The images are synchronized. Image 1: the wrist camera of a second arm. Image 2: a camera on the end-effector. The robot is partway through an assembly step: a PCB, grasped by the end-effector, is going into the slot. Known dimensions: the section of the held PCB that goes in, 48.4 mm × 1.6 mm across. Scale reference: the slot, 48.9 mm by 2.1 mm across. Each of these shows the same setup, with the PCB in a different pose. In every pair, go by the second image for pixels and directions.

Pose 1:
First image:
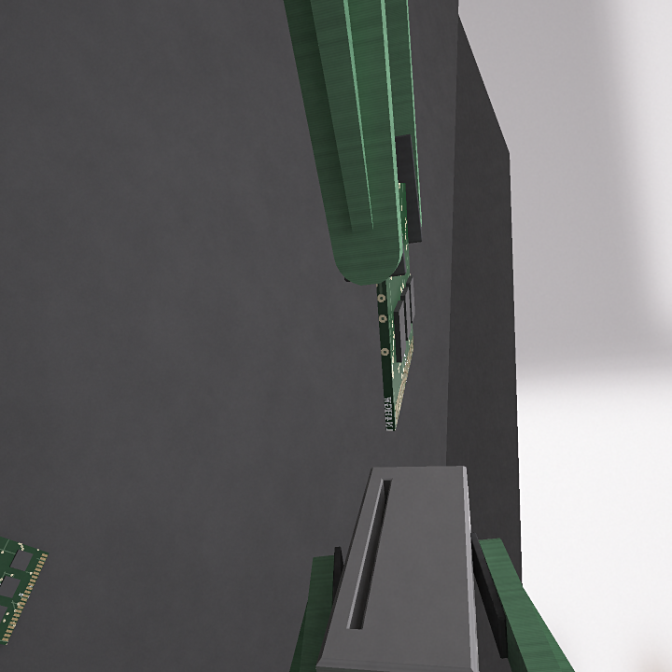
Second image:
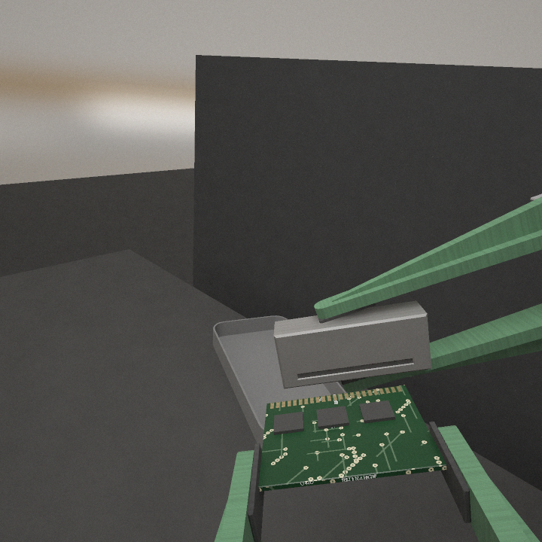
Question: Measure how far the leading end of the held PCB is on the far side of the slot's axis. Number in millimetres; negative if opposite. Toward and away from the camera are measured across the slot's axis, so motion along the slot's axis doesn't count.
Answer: -9
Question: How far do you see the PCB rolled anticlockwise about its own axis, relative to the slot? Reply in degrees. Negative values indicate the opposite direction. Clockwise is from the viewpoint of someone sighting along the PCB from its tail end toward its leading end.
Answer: 0

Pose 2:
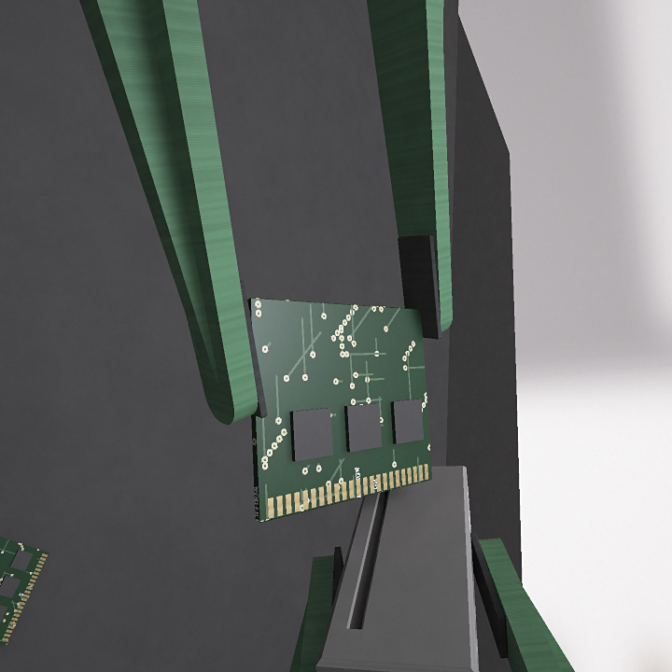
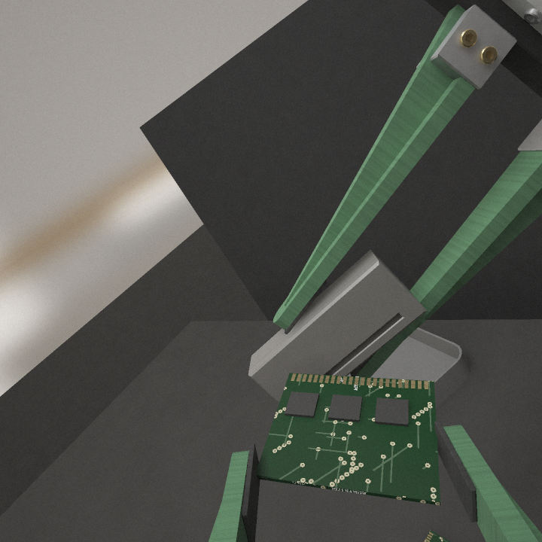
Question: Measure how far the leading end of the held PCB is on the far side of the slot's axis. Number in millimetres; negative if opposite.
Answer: 2
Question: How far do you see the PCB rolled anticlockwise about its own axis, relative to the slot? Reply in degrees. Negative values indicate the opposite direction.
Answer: -36

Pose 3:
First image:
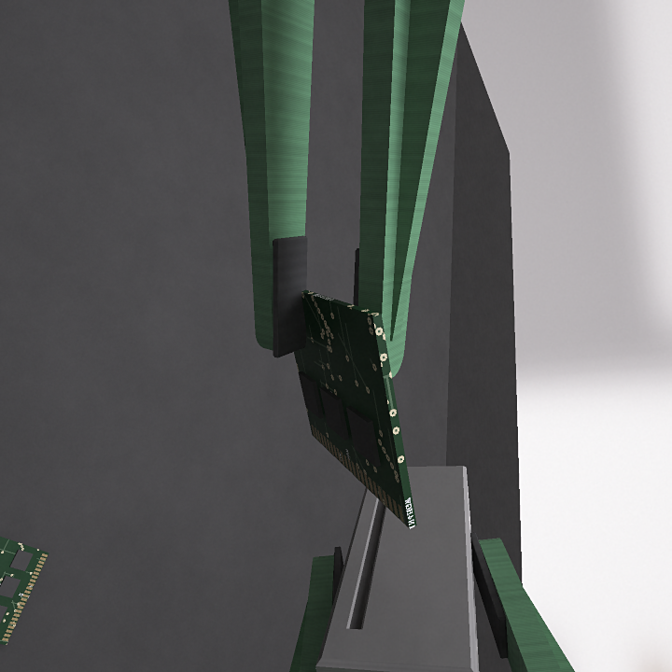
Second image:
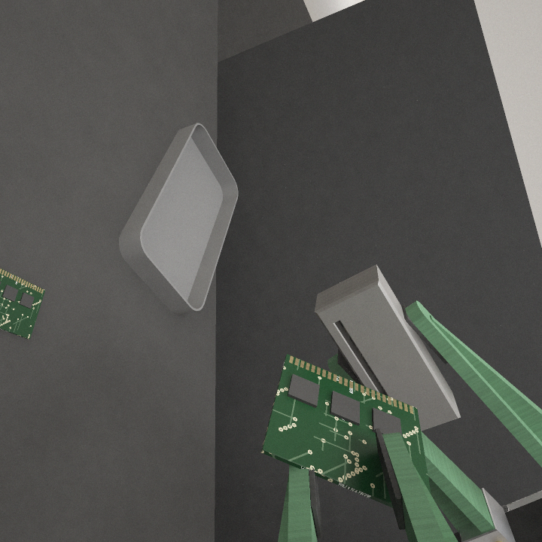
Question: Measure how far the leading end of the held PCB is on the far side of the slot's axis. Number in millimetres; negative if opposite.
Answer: -5
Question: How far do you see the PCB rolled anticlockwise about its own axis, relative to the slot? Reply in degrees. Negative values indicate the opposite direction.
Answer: 36

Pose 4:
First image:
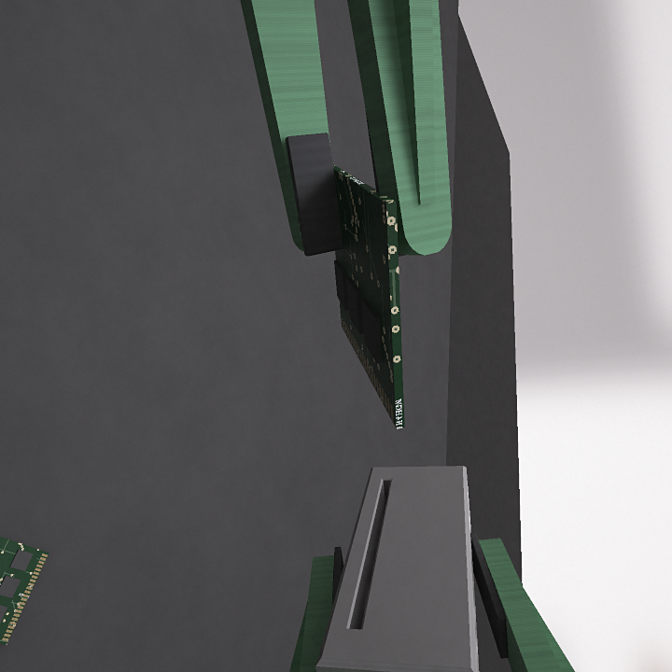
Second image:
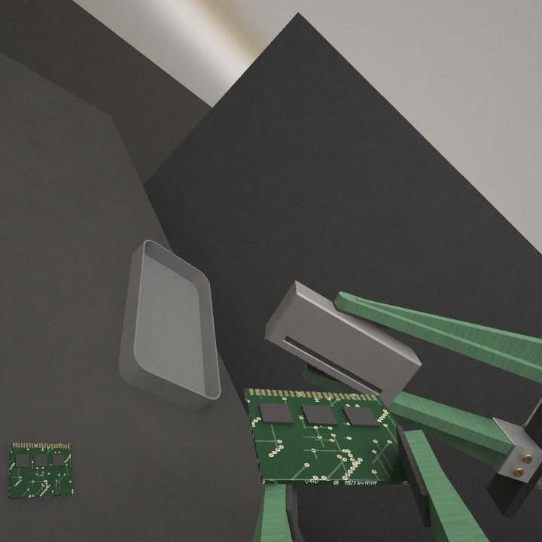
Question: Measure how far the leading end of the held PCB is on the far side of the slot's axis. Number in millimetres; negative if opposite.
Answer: -10
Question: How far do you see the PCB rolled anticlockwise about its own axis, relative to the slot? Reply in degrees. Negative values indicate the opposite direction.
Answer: 22
